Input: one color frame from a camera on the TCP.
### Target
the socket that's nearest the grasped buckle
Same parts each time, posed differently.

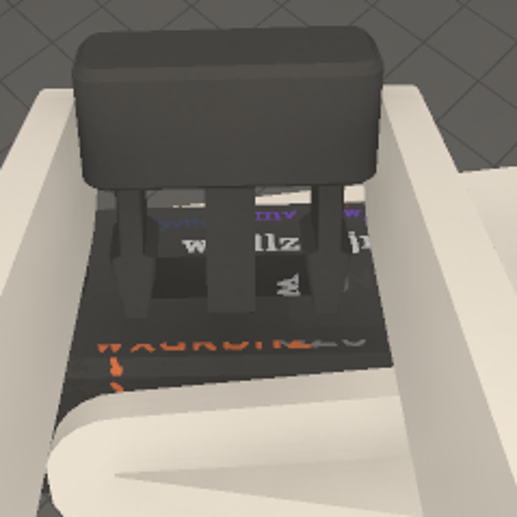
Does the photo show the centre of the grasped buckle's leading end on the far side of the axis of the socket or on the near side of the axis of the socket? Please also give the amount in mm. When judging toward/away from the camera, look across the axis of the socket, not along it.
Near side, 10.1 mm
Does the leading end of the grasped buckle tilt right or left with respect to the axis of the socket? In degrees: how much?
Left, 1.6 degrees
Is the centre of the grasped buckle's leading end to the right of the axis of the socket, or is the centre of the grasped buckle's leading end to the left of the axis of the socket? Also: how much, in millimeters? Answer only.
Left, 0.7 mm
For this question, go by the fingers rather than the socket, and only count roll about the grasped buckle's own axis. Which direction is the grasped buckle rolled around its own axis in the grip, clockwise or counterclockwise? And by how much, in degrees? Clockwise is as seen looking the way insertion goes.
Counterclockwise, 2.0 degrees
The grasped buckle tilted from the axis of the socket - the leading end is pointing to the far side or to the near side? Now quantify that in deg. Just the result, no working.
Far side, 5.2 degrees
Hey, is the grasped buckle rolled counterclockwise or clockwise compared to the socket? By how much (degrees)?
Counterclockwise, 2.0 degrees
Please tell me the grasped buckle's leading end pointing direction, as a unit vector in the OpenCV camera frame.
[0.03, 0.89, 0.45]

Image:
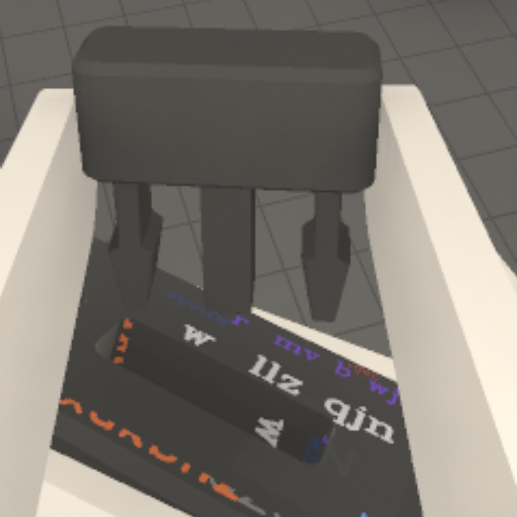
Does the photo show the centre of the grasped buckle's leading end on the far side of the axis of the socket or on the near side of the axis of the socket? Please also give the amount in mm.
Far side, 5.1 mm
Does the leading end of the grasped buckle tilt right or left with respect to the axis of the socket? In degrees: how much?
Right, 13.8 degrees
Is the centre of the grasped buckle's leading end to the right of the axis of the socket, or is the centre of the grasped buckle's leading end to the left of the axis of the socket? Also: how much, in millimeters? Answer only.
Left, 1.3 mm
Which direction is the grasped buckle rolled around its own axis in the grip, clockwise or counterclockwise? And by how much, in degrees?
Clockwise, 4.9 degrees
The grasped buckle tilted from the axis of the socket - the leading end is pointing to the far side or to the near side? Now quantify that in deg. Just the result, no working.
Far side, 12.3 degrees
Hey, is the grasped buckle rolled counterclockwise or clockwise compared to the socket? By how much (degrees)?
Counterclockwise, 18.2 degrees
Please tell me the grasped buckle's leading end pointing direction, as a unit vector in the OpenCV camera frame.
[0.03, 0.89, 0.45]

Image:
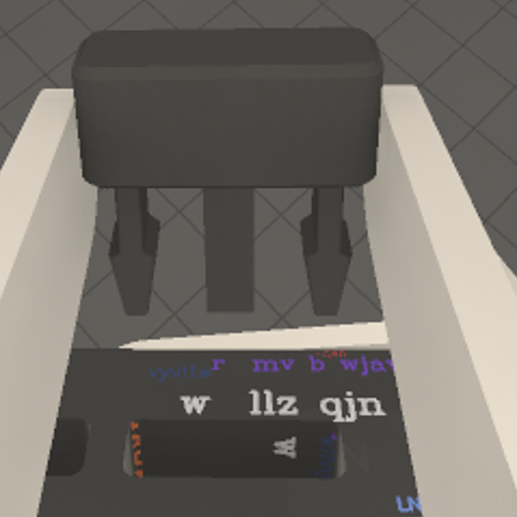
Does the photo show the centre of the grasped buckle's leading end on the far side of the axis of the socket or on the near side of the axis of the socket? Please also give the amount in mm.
0.0 mm
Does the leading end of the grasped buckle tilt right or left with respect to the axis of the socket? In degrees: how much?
0.0 degrees
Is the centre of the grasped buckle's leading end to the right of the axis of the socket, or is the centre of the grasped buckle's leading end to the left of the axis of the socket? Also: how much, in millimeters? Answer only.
0.0 mm
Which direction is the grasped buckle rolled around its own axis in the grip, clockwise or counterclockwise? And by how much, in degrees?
0.0 degrees
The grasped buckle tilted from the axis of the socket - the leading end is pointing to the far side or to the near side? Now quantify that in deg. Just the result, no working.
0.0 degrees
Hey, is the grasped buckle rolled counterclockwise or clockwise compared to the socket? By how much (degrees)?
0.0 degrees
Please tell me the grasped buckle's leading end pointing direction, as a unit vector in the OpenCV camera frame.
[0.03, 0.89, 0.45]

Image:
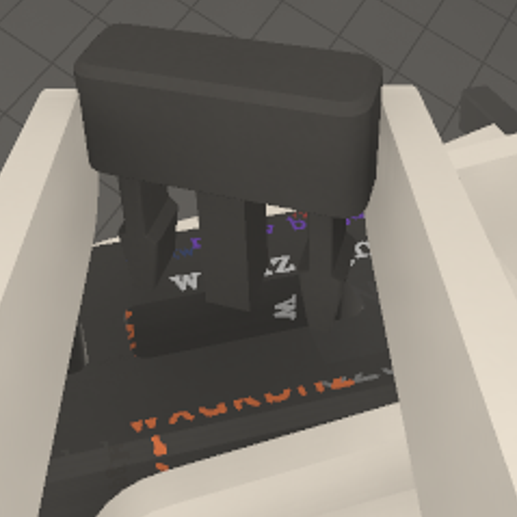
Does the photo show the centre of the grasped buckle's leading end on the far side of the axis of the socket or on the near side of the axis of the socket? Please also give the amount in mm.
Near side, 0.2 mm
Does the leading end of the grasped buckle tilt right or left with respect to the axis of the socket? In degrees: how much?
Right, 2.0 degrees
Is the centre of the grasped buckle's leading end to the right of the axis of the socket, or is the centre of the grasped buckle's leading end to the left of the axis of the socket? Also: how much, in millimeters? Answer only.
Left, 0.6 mm
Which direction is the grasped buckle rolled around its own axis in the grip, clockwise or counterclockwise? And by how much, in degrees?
Clockwise, 18.3 degrees
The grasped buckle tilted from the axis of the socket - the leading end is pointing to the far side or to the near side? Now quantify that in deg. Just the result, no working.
Far side, 5.8 degrees
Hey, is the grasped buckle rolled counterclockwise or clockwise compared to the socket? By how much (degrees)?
Clockwise, 34.0 degrees
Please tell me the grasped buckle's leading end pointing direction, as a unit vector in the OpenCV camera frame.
[0.07, 0.84, 0.54]

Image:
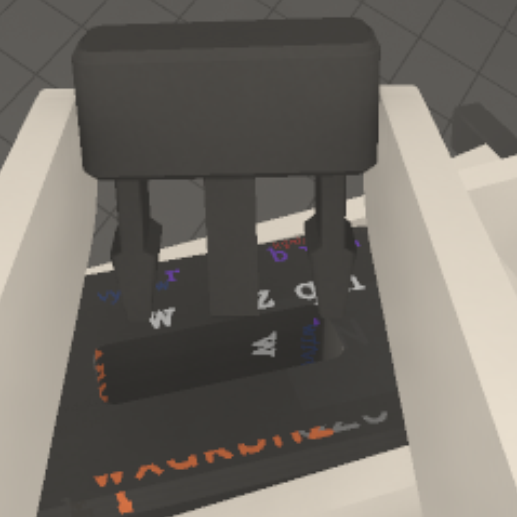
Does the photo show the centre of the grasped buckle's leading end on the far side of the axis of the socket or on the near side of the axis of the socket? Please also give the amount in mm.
Far side, 2.4 mm
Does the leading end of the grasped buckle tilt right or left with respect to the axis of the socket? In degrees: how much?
Right, 1.1 degrees
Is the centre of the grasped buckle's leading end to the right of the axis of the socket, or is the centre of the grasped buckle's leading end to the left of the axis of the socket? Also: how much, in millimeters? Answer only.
Right, 2.1 mm
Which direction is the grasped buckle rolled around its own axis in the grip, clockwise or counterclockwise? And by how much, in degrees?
Clockwise, 0.1 degrees
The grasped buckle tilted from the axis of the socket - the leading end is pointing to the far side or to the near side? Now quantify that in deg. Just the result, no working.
Near side, 6.5 degrees
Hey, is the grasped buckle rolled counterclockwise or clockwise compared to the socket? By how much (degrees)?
Clockwise, 15.6 degrees
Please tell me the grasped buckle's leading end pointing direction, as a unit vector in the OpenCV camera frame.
[0.05, 0.93, 0.35]

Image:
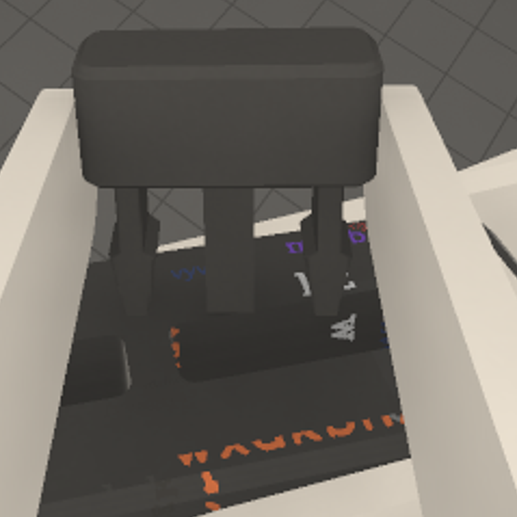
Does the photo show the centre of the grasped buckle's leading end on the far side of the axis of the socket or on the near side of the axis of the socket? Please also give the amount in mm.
Far side, 5.6 mm
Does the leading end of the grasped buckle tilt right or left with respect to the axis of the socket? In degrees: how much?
0.0 degrees
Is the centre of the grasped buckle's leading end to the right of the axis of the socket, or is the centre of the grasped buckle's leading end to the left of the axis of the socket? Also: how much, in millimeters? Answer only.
Left, 8.0 mm
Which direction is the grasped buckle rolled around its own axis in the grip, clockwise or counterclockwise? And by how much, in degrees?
0.0 degrees
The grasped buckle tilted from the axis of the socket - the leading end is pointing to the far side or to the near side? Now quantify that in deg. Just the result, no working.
Near side, 0.1 degrees
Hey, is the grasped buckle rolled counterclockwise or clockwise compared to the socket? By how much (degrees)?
Clockwise, 13.6 degrees
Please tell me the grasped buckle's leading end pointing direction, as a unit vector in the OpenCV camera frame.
[0.03, 0.89, 0.45]
